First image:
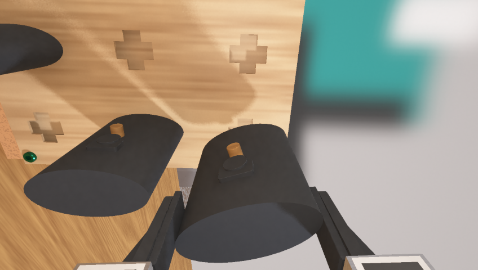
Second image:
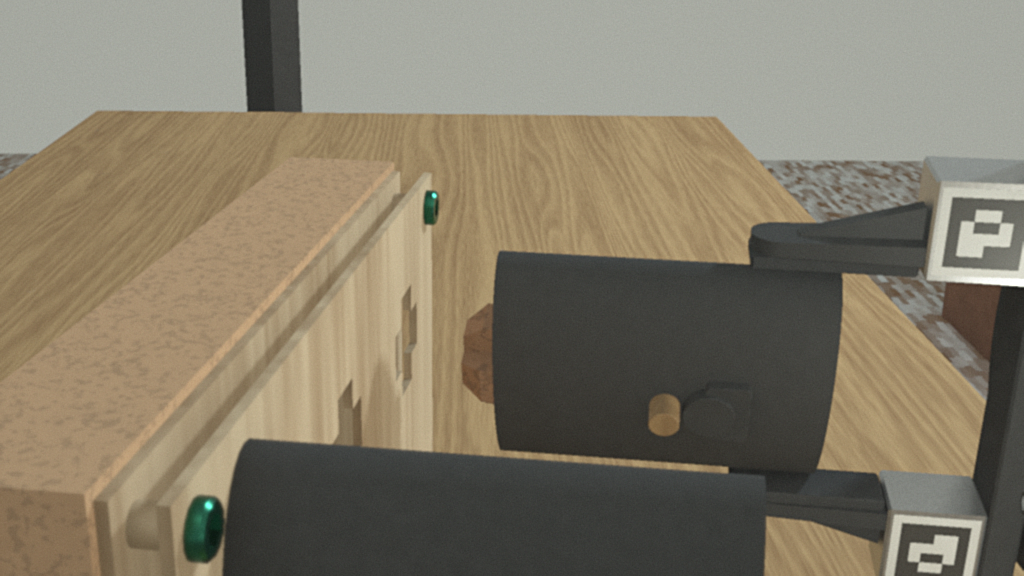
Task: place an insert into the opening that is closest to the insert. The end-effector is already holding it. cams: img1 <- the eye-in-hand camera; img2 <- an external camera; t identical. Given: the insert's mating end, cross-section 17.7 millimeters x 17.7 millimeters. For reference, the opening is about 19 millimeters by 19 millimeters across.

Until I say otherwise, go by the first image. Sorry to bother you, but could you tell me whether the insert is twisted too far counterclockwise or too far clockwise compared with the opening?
Counterclockwise
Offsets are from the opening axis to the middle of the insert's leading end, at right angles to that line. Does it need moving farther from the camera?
Yes.
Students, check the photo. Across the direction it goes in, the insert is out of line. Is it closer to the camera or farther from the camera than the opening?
Closer
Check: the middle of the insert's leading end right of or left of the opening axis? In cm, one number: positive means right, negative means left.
-0.1
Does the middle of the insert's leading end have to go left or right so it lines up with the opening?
right
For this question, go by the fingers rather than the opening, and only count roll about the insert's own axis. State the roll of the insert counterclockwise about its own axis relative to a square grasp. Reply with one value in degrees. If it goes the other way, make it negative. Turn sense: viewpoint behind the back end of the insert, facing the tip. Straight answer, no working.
15
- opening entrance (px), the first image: (244, 133)
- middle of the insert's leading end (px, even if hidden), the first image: (243, 139)
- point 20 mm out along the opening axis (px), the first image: (245, 149)
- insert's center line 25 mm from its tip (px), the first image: (244, 164)
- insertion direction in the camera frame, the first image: [0.00, -0.41, 0.91]
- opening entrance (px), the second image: (406, 340)
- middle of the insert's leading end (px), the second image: (466, 352)
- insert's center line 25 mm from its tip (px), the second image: (604, 361)
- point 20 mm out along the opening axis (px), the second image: (514, 347)
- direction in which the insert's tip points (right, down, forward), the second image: [-0.99, -0.06, 0.11]
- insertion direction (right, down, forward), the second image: [-0.99, -0.06, 0.11]
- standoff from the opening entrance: 1.1 cm
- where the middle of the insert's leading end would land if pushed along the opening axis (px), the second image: (405, 348)
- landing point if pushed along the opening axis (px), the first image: (242, 131)
